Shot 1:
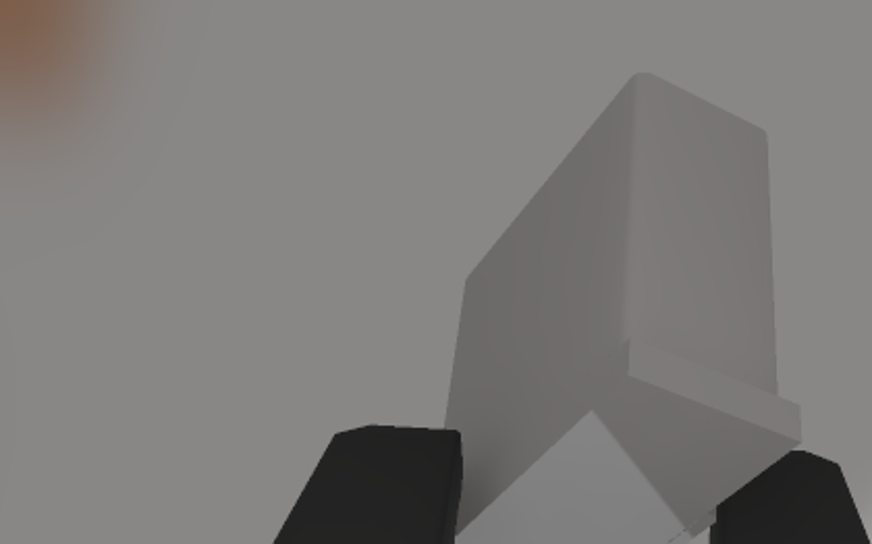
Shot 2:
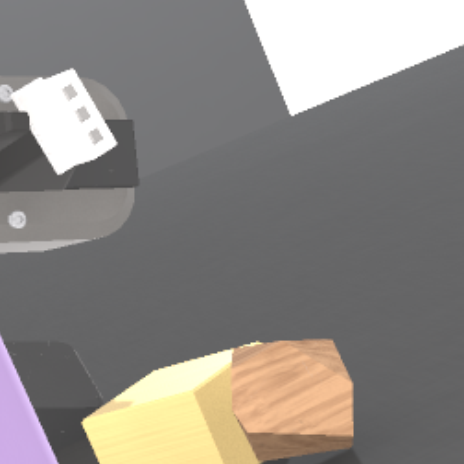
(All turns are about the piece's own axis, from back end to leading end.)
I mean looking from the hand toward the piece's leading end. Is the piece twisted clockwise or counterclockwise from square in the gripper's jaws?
clockwise
